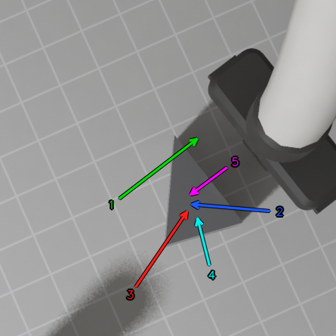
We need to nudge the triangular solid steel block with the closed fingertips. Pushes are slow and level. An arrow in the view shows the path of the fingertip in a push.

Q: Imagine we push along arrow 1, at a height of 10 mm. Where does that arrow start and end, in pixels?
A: From (119, 198) to (196, 139)

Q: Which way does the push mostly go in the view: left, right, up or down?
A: right

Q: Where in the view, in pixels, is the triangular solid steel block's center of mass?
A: (192, 203)

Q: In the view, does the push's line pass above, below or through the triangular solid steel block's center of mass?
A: Above it

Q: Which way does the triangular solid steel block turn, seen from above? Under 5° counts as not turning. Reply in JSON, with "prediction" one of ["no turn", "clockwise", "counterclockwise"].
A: {"prediction": "clockwise"}
